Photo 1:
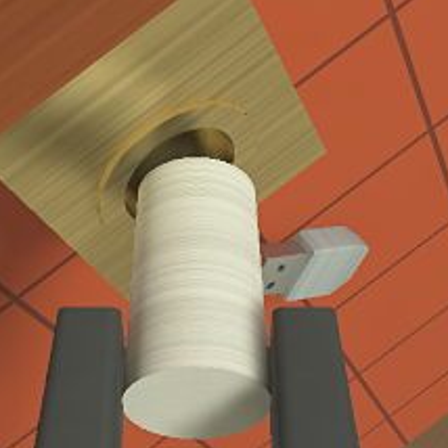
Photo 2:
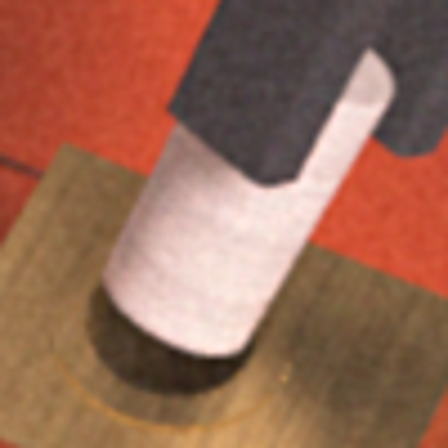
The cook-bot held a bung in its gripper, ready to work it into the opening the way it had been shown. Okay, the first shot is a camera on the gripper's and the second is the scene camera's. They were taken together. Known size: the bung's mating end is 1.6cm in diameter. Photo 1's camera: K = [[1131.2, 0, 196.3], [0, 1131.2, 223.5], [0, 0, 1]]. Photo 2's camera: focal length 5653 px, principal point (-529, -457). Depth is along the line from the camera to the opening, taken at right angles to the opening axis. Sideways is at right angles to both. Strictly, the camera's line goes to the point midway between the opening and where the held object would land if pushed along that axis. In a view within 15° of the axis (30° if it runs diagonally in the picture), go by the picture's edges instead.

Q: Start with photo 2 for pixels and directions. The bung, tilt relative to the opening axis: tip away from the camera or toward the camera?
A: toward
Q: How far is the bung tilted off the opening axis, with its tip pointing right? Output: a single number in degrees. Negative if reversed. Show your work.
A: Tip at (174, 304)
10 mm back along its center line: (219, 222)
If it were straight, that would be at (184, 241)
The difference has a component of 31.5 px right
At about 10.59 px/mm, that's 31.5 / 10.59 = 3.0 mm
Its tail end leans asin(3.0 / 10) = 17° that way, so its tip points left
Final answer: -17
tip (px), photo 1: (196, 195)
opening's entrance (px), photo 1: (180, 177)
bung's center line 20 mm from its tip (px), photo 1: (196, 327)
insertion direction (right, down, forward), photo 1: [-0.50, -0.68, 0.54]
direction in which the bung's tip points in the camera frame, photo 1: [0.00, -0.79, 0.61]
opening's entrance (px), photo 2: (171, 327)
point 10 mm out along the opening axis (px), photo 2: (180, 264)
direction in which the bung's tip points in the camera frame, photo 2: [-0.38, 0.84, 0.38]
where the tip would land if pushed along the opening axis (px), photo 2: (170, 329)
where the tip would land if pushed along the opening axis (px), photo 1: (181, 175)
